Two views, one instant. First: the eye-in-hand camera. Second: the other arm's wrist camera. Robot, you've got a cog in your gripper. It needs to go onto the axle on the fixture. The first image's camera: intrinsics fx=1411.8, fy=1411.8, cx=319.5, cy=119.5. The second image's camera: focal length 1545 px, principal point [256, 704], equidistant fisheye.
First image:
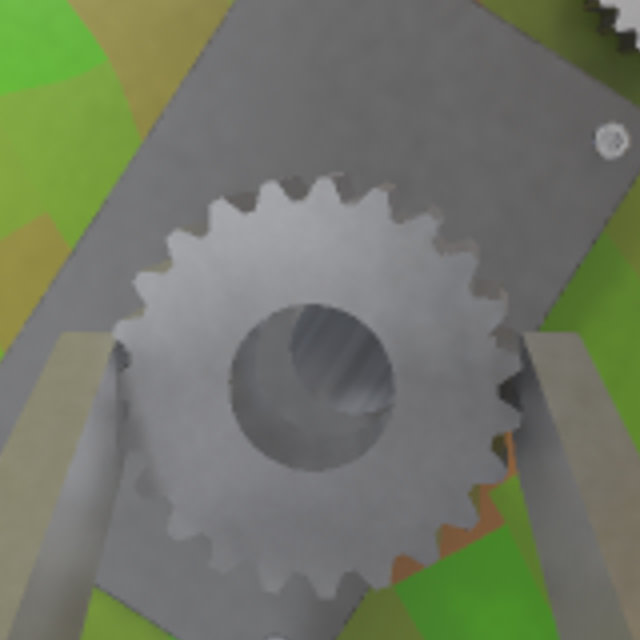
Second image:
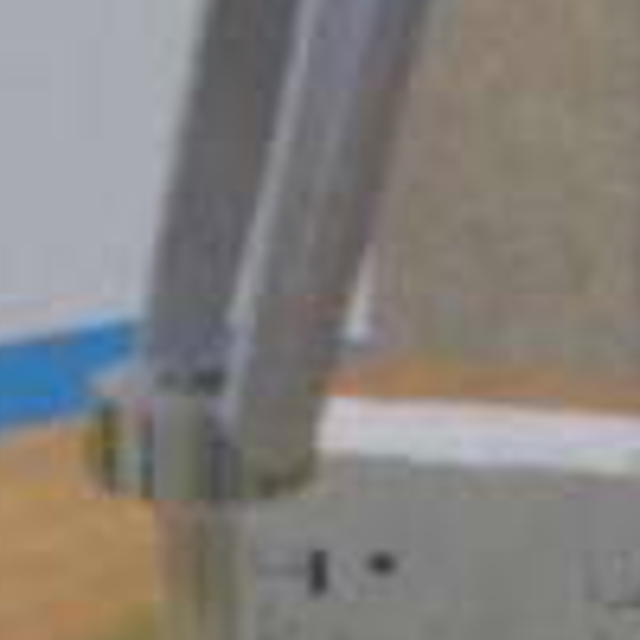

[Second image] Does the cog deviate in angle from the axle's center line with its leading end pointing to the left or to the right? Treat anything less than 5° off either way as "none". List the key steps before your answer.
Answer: Leading end at [202, 470]
10 mm back along its center line: [202, 393]
If it were straight, that would be at [199, 391]
The difference has a component of 2.4 px to the right
At about 8.16 px/mm, that's 2.4 / 8.16 = 0.3 mm
Its tail end leans asin(0.3 / 10) = 2° that way, so its leading end points to the left
Answer: none
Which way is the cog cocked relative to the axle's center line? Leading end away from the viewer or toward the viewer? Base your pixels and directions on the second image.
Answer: Away
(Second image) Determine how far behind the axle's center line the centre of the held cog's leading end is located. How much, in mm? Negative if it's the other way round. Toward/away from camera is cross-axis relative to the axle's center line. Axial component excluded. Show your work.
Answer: Leading end at [202, 470], axle at [196, 504]
Gap along the axis ≈ 4.9 mm
Pushed straight on, it lands at [203, 508]
Its miss has a component of 3.9 px toward the viewer
Scale that way ≈ 1.94 px/mm
Offset = 3.9 / 1.94 = 2.0 mm
Answer: -2.0
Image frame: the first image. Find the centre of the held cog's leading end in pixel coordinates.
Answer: [330, 359]
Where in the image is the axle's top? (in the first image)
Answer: [357, 347]
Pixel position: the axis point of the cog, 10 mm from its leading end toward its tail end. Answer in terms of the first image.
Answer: [314, 383]
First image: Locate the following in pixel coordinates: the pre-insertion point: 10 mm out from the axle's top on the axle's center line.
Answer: [360, 370]
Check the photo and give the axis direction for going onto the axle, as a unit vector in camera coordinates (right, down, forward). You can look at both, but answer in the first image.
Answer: [0.00, -0.01, 1.00]
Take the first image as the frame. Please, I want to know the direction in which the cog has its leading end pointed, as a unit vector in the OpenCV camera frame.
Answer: [0.12, 0.01, 0.99]
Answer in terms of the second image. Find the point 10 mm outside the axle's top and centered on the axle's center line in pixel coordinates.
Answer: [193, 427]
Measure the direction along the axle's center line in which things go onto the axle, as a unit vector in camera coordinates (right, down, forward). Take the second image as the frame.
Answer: [0.02, 0.93, 0.37]
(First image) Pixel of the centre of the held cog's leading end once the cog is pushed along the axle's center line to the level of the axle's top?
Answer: [329, 349]
